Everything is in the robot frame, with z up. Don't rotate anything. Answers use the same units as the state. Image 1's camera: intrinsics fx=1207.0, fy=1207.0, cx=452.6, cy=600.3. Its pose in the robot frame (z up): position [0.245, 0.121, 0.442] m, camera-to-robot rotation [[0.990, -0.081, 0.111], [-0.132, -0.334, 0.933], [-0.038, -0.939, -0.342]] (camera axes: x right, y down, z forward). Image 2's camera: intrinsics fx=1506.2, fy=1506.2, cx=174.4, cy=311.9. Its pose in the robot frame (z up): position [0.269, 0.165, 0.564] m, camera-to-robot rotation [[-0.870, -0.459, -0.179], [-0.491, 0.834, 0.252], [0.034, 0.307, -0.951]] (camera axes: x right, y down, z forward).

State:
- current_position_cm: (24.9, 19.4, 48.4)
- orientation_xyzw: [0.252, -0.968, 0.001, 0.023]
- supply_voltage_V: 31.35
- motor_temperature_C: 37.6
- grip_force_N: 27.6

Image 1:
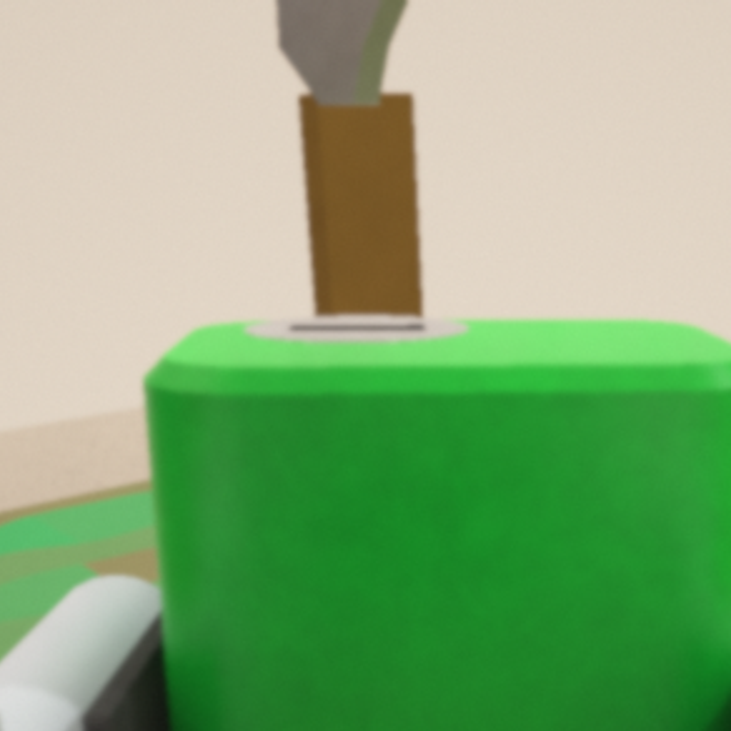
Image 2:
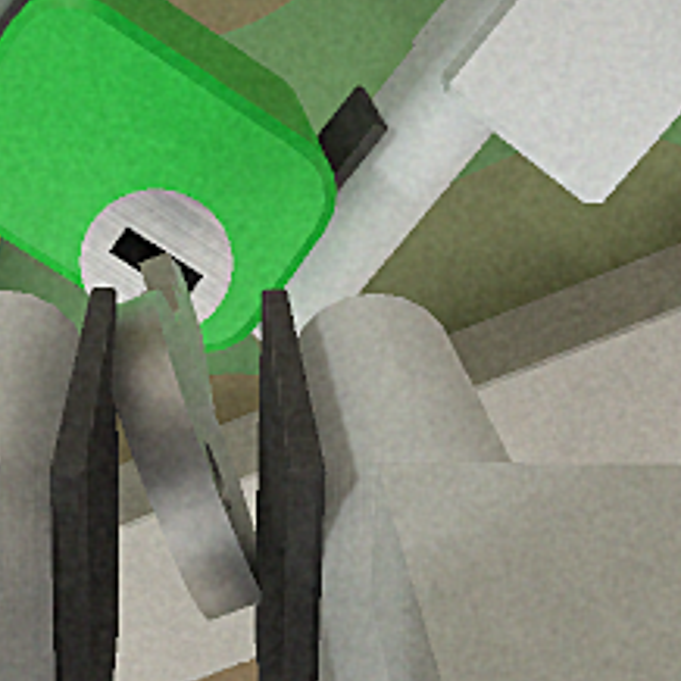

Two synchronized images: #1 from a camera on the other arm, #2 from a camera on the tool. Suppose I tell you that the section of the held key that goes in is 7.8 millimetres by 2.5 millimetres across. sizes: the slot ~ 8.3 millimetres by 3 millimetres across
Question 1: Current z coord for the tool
48.4
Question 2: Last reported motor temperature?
37.6 C
